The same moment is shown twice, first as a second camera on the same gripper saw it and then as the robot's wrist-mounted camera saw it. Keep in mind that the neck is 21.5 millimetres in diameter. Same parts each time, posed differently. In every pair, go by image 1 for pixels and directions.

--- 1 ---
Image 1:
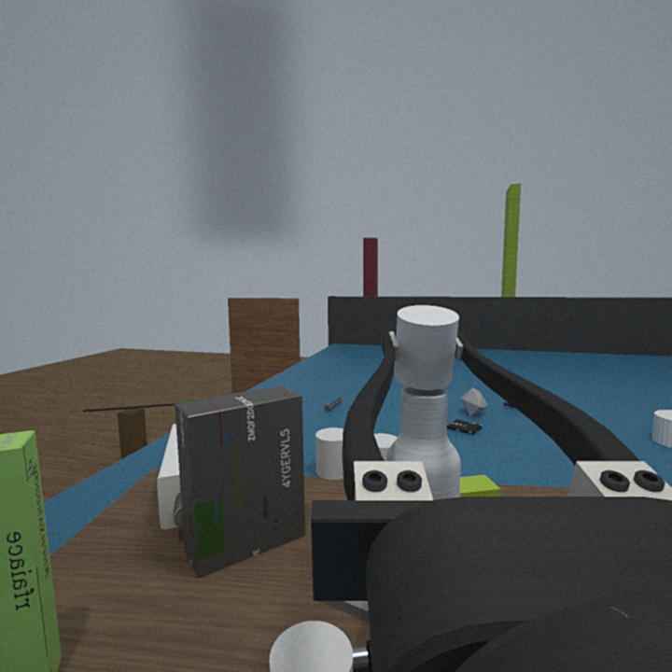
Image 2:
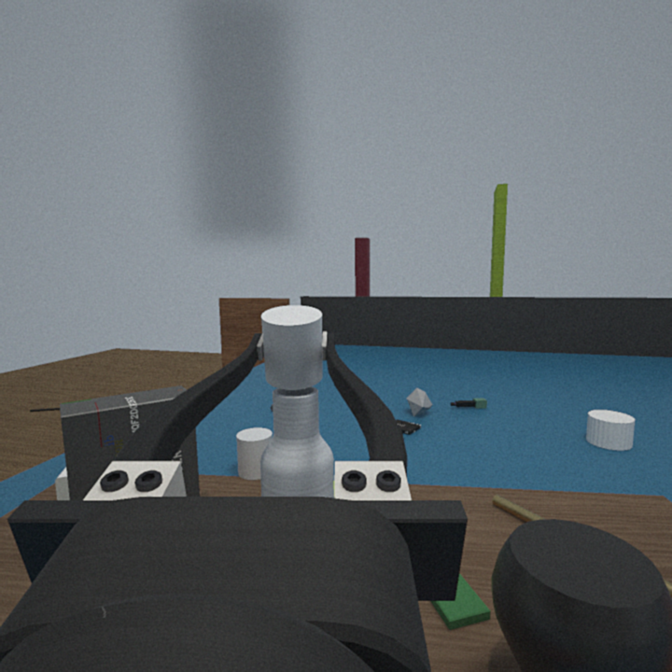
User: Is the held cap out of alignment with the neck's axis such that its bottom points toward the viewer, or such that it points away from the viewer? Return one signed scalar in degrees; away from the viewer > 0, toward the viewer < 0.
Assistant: 13.2
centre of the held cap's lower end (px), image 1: [422, 376]
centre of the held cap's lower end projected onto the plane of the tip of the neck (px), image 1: [422, 389]

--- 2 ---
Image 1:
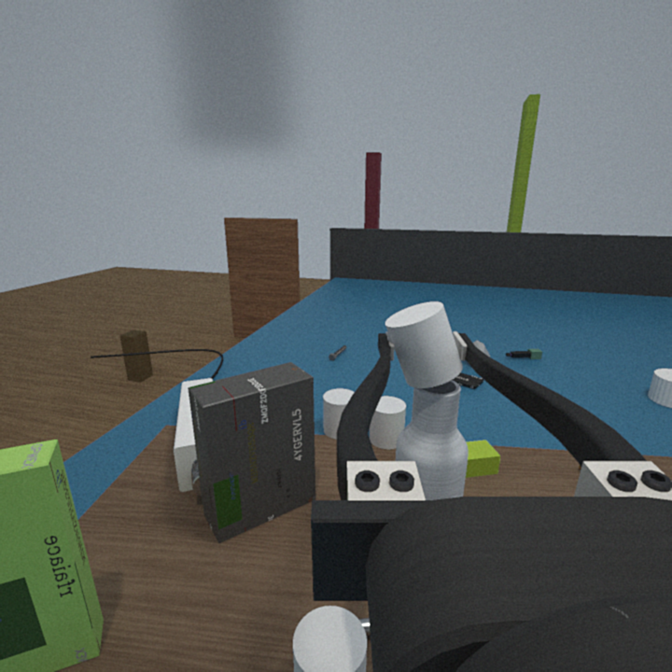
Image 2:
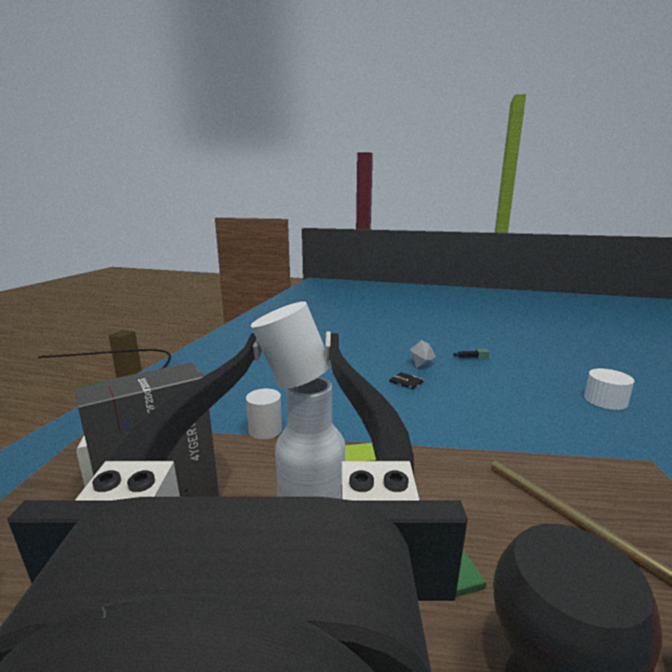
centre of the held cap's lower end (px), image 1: [434, 373]
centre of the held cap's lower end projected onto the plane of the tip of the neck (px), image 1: [433, 385]

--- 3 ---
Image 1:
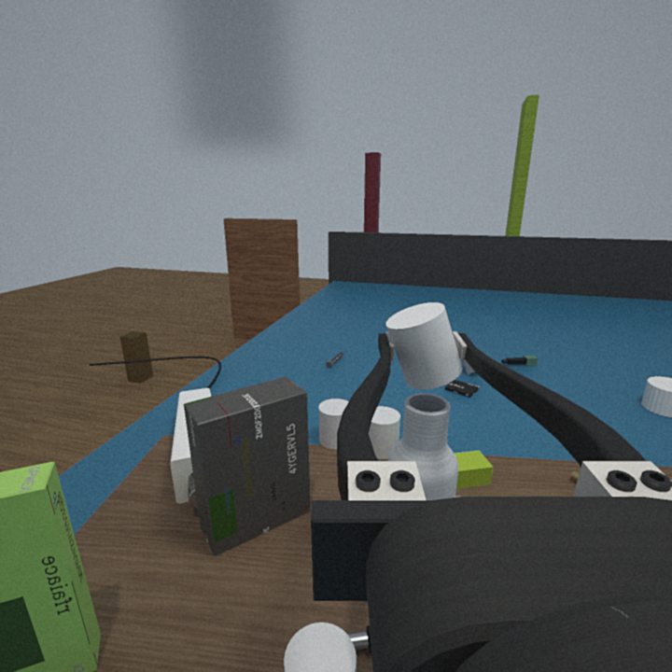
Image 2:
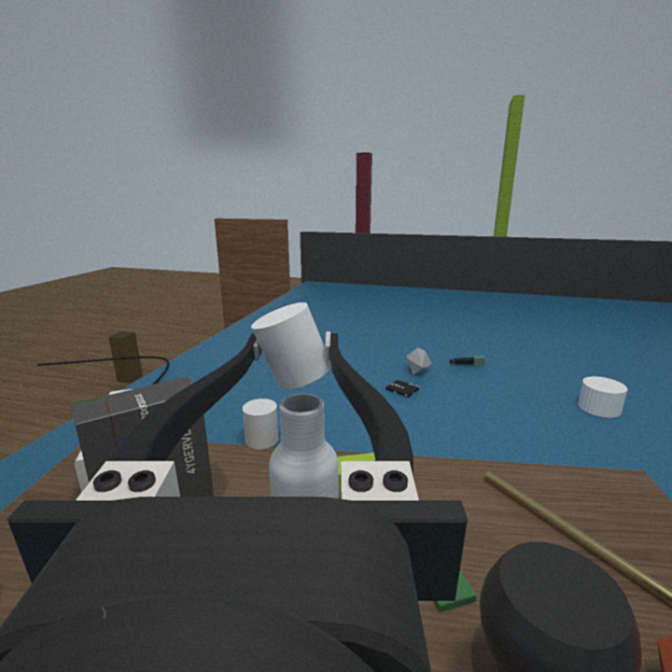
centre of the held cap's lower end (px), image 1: [433, 374]
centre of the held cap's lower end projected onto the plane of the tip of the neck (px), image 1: [431, 403]

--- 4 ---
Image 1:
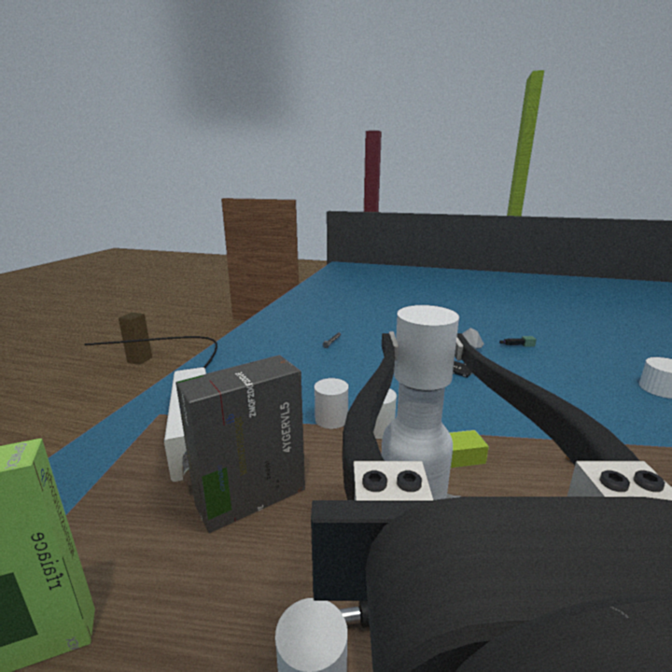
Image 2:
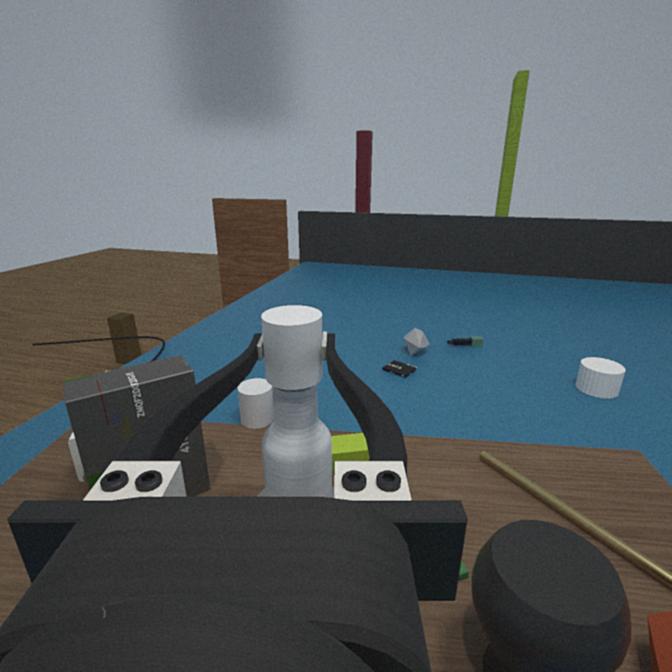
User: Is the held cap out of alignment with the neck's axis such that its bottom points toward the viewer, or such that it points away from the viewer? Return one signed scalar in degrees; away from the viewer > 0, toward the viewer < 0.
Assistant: 0.0
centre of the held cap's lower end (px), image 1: [422, 376]
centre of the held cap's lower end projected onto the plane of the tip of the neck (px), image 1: [422, 381]

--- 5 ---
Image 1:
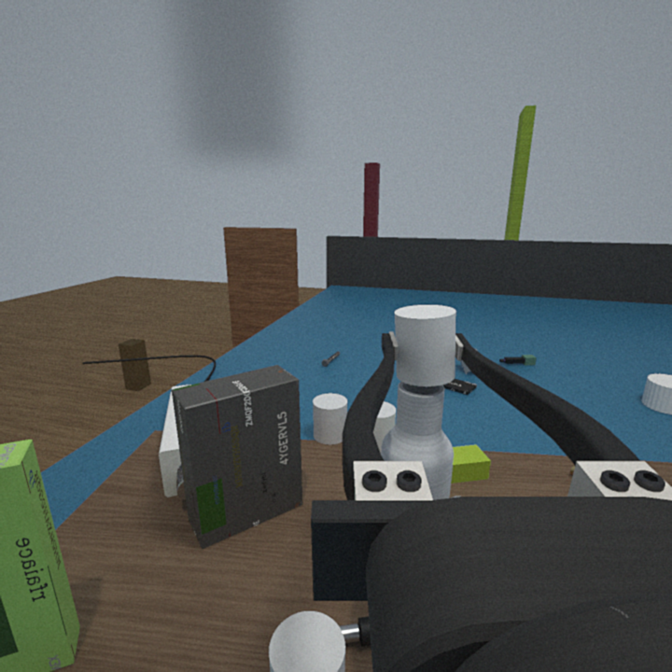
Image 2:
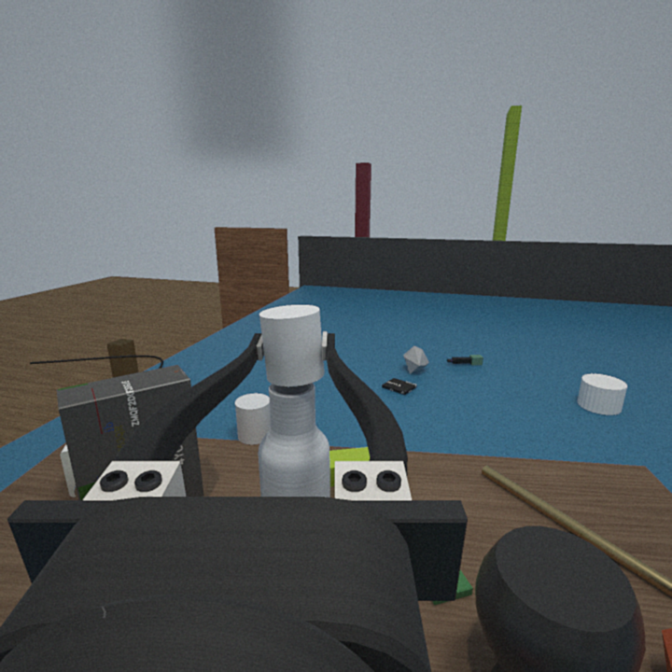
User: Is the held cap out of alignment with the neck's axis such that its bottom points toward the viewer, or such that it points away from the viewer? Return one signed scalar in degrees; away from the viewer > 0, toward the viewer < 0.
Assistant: -1.2
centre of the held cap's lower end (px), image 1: [425, 375]
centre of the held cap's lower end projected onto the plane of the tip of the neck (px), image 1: [424, 385]
